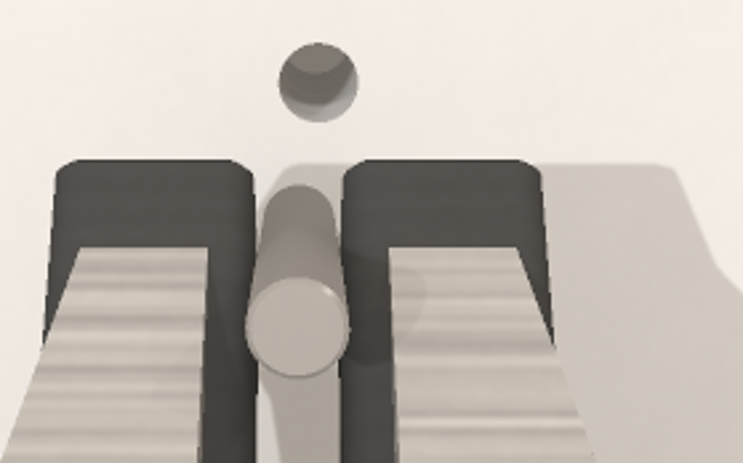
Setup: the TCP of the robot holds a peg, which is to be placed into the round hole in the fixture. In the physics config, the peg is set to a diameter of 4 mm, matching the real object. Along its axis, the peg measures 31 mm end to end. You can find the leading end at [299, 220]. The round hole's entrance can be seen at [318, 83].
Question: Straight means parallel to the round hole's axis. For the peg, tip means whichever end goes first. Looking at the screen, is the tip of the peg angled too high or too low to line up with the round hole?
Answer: Too low

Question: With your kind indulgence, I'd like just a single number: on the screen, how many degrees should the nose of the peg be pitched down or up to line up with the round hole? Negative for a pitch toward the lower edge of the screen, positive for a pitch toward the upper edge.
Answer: +7°

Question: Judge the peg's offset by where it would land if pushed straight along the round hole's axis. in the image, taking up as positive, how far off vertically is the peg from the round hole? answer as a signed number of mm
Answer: -7.6 mm

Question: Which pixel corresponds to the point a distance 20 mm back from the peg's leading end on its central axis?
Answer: [298, 280]

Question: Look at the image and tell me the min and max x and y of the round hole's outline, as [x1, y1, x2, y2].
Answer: [278, 43, 358, 122]

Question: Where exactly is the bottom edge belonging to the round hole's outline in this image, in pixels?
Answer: [318, 122]

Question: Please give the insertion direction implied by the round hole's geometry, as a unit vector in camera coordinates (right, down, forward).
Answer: [0.00, -0.36, 0.93]

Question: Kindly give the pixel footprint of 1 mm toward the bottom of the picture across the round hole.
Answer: 18.2

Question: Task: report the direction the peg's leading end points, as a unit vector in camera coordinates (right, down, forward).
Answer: [0.00, -0.24, 0.97]

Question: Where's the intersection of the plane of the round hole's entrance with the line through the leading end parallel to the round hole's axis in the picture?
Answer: [299, 218]
